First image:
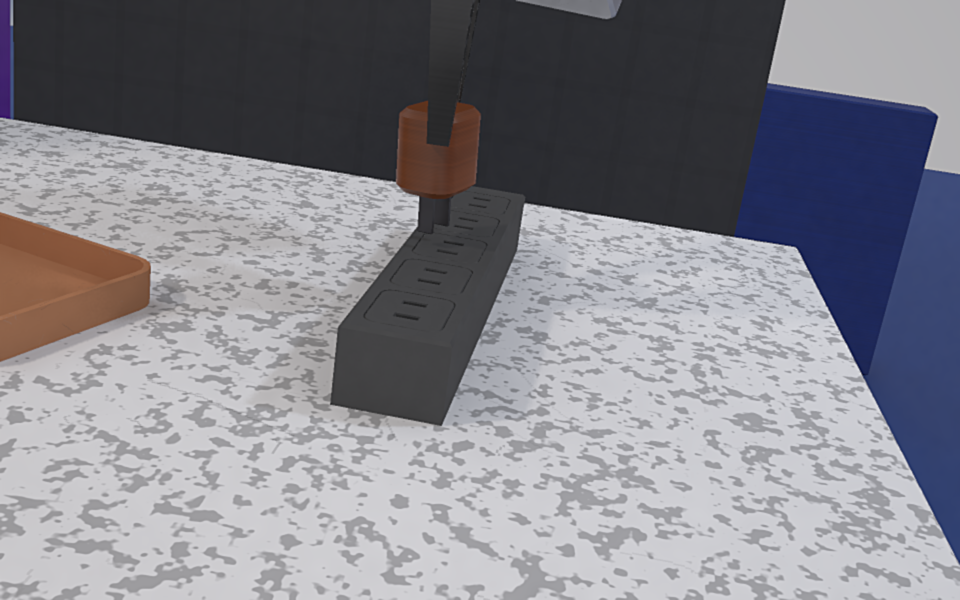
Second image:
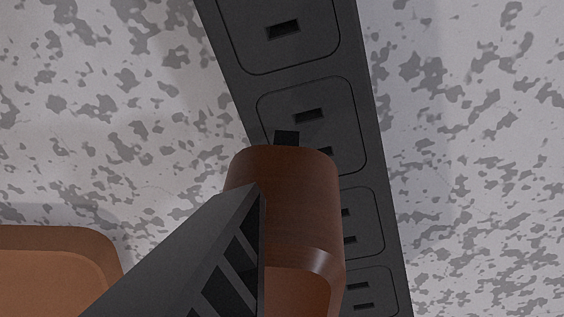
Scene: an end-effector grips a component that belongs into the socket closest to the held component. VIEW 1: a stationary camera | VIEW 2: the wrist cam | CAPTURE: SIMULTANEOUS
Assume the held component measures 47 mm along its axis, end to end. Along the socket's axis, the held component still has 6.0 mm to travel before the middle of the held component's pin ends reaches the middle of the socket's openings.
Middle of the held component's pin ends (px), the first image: (433, 228)
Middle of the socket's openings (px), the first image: (450, 247)
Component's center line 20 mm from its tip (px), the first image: (436, 178)
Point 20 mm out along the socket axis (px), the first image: (457, 197)
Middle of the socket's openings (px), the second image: (313, 135)
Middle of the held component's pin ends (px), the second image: (286, 151)
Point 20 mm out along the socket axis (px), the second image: (317, 180)
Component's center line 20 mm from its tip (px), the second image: (281, 203)
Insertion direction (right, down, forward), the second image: [0.03, -0.57, 0.82]
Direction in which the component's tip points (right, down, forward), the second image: [0.07, -0.60, 0.79]
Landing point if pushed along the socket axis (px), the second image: (286, 139)
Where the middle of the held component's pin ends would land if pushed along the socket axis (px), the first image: (431, 243)
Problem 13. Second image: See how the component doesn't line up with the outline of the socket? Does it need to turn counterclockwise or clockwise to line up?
counterclockwise
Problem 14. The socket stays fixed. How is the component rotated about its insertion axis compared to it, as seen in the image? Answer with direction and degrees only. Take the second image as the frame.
clockwise 19 degrees
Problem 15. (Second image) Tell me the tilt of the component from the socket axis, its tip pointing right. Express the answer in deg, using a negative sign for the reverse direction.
+3
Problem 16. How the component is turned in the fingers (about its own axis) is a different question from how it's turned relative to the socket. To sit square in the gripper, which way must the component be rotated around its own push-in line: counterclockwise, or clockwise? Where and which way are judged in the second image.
It must be rotated counterclockwise, by 25 degrees.
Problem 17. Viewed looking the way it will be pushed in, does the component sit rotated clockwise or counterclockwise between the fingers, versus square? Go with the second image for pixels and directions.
clockwise
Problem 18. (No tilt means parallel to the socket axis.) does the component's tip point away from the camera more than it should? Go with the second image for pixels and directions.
no
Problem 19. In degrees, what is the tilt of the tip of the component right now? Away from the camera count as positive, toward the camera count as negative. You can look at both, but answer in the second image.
-2°
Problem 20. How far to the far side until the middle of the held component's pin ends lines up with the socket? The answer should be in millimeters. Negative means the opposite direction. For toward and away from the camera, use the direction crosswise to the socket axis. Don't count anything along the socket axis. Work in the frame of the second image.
-1.0
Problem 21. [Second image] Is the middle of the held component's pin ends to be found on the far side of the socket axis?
Yes
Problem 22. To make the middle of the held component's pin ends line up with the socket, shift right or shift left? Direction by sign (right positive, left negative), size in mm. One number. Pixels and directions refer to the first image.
+7.5
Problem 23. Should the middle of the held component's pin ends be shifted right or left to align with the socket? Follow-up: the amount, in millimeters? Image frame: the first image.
7.5 mm right
